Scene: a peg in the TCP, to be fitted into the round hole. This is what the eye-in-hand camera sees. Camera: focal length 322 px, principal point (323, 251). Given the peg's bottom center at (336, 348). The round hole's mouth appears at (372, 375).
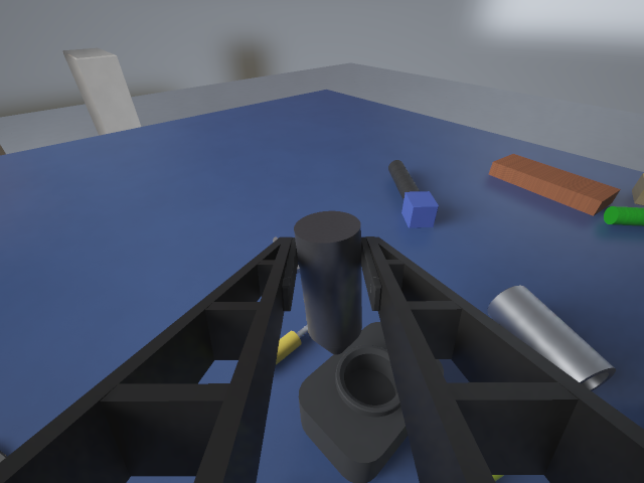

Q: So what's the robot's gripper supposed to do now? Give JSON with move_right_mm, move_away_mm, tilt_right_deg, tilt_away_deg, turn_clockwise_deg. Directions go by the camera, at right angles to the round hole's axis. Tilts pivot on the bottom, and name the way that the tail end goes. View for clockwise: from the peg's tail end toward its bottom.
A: {"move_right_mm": 16.4, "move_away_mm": -0.5, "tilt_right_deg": 5, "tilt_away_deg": -5, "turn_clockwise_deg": 0}
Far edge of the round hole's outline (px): (373, 351)
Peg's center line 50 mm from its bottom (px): (328, 248)
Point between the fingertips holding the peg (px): (329, 247)
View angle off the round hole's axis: 31 degrees
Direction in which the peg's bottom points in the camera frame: [0.07, 0.84, 0.54]
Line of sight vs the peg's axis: 41 degrees
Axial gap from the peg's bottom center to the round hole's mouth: 15.7 mm
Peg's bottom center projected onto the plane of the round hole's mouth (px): (335, 368)
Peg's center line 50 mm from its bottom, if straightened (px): (340, 256)
